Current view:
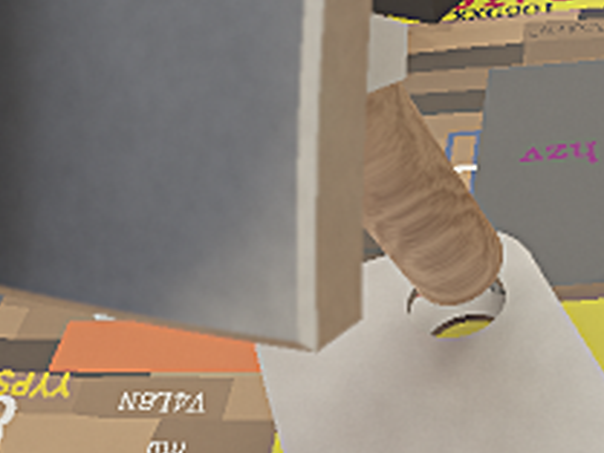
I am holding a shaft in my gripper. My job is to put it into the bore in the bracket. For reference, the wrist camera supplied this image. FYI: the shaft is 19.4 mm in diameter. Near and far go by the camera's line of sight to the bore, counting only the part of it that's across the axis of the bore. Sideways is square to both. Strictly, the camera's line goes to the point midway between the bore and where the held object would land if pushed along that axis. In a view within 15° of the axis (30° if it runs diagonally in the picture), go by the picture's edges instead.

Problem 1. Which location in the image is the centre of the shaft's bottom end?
(456, 262)
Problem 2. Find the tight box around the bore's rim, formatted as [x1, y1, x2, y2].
[407, 266, 505, 337]
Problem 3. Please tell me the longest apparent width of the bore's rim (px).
100 px
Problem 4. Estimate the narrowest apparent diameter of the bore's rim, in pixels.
70 px
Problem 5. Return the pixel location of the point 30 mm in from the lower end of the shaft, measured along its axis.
(393, 174)
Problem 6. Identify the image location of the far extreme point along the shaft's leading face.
(444, 225)
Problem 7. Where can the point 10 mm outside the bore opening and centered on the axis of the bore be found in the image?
(446, 263)
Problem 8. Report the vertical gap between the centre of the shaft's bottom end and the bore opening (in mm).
5.9 mm
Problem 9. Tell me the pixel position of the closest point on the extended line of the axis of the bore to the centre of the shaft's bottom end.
(450, 279)
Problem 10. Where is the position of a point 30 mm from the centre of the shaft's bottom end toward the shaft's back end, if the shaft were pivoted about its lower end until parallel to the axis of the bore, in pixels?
(426, 138)
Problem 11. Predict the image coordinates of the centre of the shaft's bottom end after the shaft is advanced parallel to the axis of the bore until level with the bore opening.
(462, 283)
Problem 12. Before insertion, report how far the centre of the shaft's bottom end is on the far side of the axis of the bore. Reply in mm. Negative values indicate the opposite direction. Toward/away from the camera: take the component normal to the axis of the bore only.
4.3
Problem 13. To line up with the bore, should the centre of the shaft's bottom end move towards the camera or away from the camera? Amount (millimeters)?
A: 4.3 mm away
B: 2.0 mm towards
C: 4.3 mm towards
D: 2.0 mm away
C
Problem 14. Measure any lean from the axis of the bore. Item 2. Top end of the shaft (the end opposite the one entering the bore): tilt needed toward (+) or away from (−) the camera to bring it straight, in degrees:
-12°
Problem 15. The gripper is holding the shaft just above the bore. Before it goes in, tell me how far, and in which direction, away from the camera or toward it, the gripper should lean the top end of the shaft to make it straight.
12 degrees, away from the camera
